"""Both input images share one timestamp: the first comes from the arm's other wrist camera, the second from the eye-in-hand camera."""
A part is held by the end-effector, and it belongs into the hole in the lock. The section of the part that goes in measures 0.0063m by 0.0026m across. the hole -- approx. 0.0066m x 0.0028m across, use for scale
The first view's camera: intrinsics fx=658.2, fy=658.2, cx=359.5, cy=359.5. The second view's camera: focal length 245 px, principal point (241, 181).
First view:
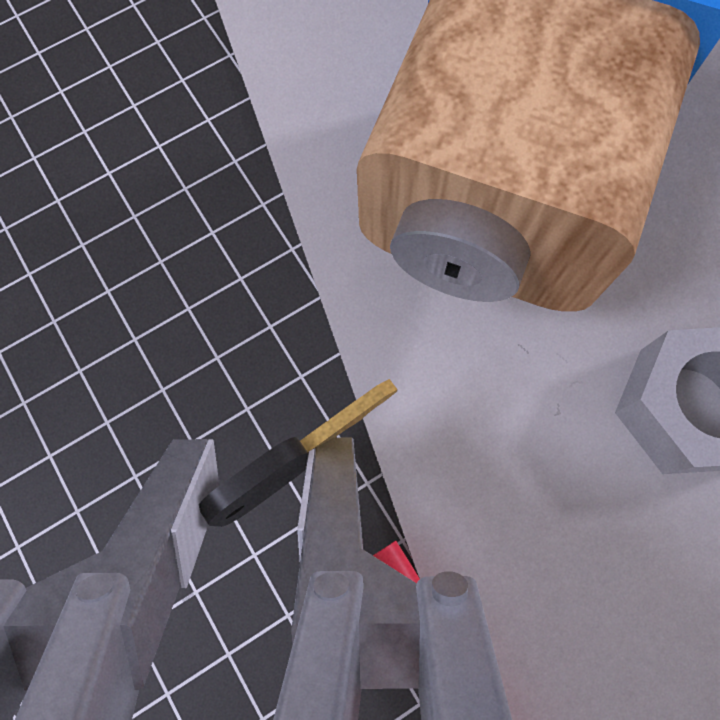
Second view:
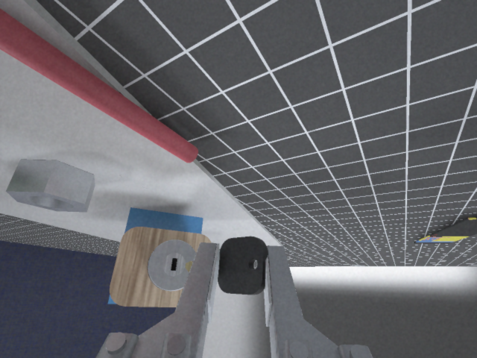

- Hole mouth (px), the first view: (452, 270)
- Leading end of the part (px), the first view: (393, 385)
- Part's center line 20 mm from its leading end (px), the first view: (306, 448)
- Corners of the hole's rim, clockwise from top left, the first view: (447, 261), (461, 266), (457, 278), (444, 274)
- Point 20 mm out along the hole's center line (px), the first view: (418, 359)
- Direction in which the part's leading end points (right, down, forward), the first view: [0.81, -0.58, 0.14]
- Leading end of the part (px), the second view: (187, 265)
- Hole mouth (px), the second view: (174, 264)
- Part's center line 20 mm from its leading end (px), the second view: (220, 265)
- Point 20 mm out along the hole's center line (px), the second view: (180, 261)
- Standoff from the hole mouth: 26.9 mm
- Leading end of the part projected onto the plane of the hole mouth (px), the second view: (178, 268)
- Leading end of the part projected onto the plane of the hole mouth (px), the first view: (441, 261)
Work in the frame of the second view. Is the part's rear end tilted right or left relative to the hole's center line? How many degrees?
32 deg right
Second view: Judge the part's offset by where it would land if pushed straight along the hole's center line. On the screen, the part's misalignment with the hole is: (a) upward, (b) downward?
(b) downward
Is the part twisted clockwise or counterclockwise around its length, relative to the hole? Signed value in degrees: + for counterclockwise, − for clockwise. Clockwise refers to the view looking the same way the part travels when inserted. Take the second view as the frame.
0
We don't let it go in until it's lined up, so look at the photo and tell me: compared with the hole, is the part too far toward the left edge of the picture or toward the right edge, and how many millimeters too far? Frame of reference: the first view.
Toward the left edge, 2.7 mm
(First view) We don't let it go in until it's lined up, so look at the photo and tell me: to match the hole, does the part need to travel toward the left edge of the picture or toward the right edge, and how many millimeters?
Toward the right edge, 2.7 mm
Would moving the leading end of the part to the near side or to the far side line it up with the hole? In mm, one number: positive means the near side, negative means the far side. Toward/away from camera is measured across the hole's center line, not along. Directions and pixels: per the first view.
-1.9
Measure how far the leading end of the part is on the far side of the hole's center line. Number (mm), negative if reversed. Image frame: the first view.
-1.9
